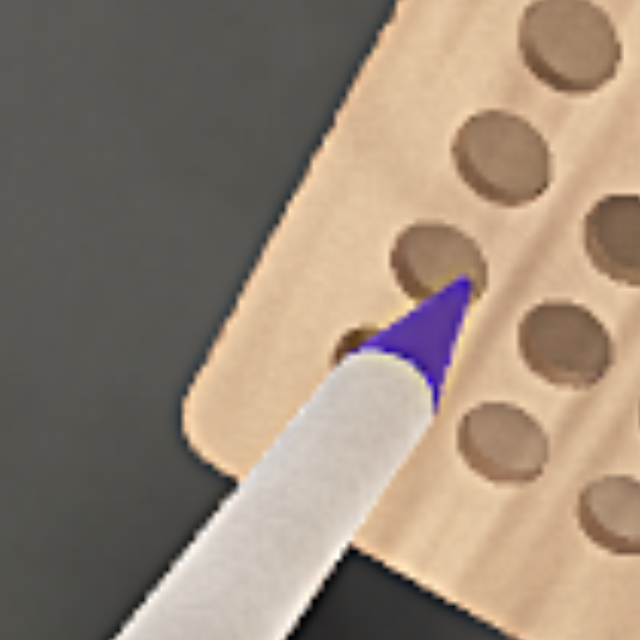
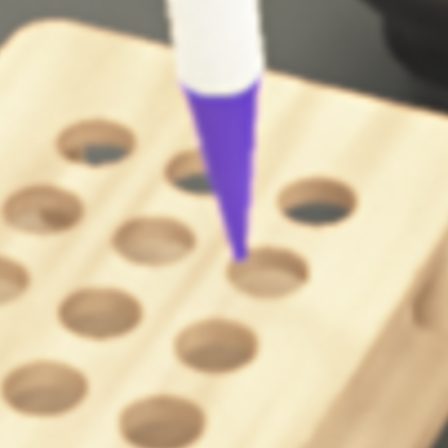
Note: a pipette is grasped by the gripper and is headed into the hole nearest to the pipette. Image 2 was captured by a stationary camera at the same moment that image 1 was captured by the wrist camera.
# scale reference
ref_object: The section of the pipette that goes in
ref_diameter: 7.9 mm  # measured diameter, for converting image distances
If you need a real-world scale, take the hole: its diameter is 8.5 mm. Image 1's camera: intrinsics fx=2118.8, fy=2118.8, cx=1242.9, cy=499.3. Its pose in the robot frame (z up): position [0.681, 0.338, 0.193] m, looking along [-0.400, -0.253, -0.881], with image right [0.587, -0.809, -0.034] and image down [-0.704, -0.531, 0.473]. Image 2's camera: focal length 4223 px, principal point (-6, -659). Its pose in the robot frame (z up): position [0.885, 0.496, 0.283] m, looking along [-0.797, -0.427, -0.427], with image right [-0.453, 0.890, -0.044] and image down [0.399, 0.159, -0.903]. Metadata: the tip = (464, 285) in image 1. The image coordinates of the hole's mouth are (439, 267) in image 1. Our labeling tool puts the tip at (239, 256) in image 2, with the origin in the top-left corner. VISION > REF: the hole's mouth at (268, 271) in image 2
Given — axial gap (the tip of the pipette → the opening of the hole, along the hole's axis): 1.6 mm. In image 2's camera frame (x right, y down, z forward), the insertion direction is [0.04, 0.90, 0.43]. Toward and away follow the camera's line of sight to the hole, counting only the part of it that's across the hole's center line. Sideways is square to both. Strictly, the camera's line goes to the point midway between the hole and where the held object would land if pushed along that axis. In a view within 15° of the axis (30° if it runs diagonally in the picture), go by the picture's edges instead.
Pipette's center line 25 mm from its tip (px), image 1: (368, 414)
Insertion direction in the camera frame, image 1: [0.03, -0.47, 0.88]
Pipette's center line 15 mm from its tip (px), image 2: (226, 130)
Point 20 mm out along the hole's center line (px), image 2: (264, 102)
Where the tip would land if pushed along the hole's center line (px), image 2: (240, 269)
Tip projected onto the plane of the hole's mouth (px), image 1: (470, 278)

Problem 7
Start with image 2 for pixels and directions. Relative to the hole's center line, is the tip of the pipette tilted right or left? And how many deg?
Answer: 4° right

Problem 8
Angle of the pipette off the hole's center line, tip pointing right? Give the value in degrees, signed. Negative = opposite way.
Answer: 4

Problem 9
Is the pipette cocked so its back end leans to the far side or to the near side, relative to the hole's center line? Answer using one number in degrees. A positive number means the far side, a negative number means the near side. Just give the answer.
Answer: 0
